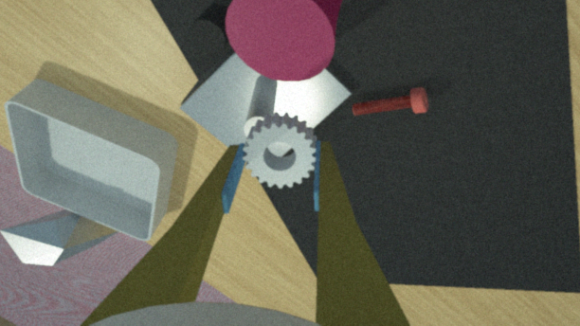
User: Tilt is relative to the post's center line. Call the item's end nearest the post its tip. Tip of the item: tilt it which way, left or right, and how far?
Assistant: 3° to the left
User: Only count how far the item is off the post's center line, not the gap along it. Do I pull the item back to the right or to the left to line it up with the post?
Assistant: left
